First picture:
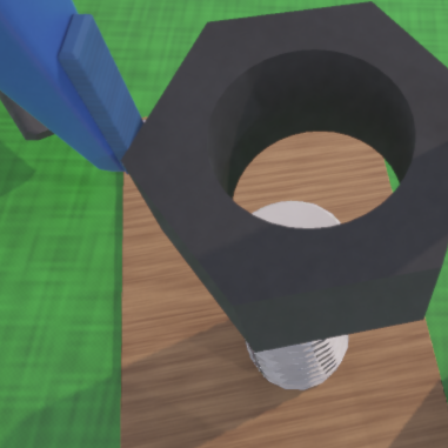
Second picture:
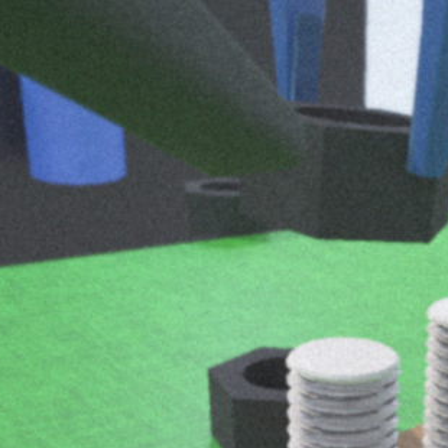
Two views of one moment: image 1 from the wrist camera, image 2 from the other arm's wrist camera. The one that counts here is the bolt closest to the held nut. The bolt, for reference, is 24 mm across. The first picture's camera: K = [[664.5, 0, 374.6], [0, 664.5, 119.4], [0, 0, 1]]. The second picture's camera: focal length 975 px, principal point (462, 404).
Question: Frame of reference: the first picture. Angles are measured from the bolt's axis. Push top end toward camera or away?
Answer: away
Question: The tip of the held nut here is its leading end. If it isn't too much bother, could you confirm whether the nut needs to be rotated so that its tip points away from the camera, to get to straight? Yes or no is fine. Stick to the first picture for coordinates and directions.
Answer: No
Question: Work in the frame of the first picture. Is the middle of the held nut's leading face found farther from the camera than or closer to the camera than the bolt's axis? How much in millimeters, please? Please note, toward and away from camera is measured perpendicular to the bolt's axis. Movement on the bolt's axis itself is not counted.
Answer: 5.3 mm closer
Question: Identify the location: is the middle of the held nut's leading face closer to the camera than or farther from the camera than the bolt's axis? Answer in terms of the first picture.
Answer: Closer
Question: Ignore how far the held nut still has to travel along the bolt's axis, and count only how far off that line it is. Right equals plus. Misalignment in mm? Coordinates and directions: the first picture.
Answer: 5.3 mm
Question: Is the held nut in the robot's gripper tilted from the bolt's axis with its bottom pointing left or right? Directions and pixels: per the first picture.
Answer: Right
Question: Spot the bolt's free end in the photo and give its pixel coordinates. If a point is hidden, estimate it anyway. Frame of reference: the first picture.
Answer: (289, 254)
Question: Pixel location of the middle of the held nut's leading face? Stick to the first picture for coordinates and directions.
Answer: (318, 204)
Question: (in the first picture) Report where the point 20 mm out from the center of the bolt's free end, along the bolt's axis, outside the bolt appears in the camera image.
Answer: (282, 199)
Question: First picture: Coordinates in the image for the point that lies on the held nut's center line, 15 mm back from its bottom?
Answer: (314, 153)
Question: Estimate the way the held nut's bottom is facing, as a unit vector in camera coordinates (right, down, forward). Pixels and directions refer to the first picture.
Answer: [-0.04, 0.54, 0.84]
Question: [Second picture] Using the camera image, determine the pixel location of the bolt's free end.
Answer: (344, 355)
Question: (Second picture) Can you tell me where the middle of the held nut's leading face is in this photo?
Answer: (348, 219)
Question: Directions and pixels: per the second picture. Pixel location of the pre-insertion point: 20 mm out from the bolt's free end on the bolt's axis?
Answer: (345, 262)
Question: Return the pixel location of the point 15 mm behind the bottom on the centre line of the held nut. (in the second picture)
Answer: (354, 144)
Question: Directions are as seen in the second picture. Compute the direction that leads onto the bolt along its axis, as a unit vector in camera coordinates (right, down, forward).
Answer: [-0.06, 0.91, 0.40]
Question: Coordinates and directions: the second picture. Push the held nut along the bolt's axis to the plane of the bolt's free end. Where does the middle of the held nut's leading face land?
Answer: (347, 343)
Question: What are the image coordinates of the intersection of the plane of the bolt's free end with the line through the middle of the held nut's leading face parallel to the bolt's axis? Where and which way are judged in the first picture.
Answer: (320, 279)
